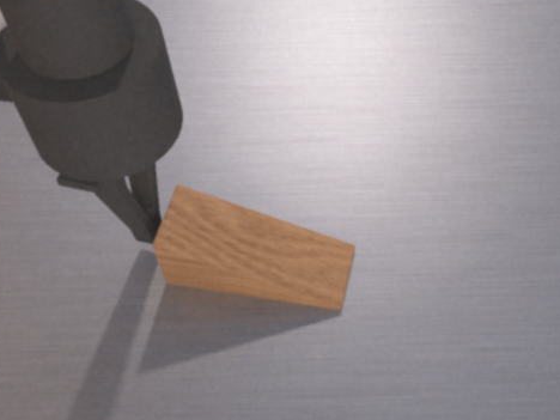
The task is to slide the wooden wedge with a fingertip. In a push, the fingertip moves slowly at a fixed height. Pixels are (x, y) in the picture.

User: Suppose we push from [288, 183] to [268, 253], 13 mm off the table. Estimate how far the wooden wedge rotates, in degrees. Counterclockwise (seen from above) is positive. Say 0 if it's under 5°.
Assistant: -29
